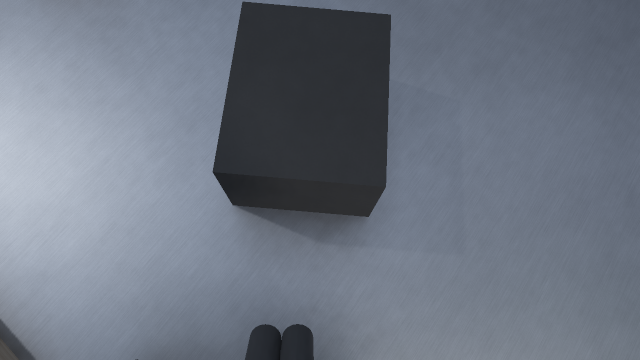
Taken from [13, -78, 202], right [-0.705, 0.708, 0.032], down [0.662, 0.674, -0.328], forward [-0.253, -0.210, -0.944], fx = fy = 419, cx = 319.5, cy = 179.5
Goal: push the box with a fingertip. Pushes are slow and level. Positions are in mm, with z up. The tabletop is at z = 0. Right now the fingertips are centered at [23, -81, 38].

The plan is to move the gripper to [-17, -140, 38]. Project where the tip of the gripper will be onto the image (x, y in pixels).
[253, 161]

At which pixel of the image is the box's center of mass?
[308, 114]

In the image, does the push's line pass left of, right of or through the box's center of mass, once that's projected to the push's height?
Left of it

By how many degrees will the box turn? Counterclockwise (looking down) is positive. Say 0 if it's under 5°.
-9
